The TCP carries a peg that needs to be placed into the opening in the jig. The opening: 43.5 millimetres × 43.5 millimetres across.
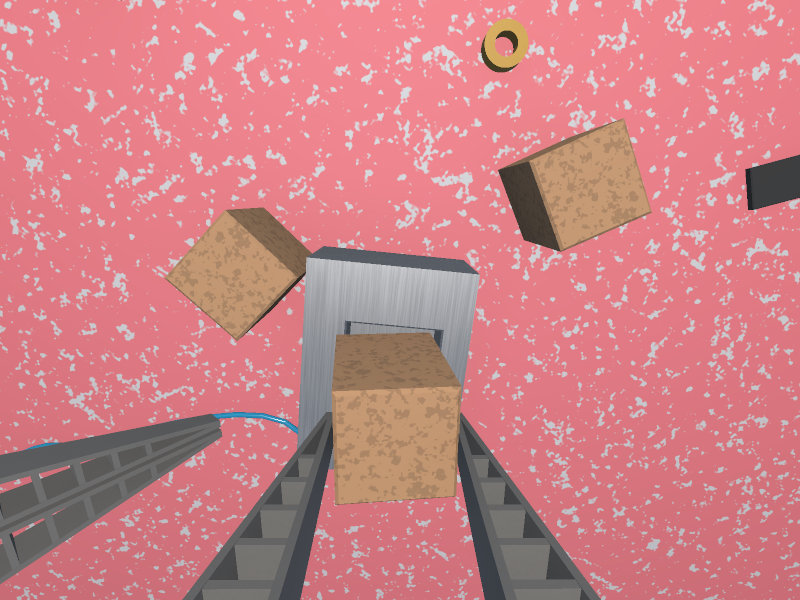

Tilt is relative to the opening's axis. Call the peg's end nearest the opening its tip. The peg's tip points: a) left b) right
a
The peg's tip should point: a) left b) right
b
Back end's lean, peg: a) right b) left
a
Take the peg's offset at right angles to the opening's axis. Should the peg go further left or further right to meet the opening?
right
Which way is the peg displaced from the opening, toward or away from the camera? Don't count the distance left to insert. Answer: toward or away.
toward
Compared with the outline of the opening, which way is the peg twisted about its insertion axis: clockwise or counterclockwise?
It's twisted counterclockwise.
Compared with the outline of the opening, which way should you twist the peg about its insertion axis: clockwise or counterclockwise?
Twist it clockwise.
